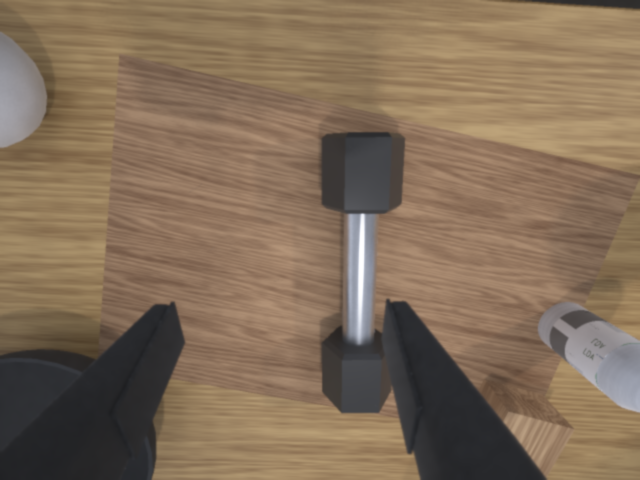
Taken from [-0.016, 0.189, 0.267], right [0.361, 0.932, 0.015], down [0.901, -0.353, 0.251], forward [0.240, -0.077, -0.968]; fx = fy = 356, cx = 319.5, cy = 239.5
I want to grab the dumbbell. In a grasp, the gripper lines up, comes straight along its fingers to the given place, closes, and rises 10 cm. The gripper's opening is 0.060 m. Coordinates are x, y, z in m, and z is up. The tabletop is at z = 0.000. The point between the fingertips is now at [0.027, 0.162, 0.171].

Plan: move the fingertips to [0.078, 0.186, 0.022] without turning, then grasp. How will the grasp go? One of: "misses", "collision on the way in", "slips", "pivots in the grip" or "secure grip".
secure grip
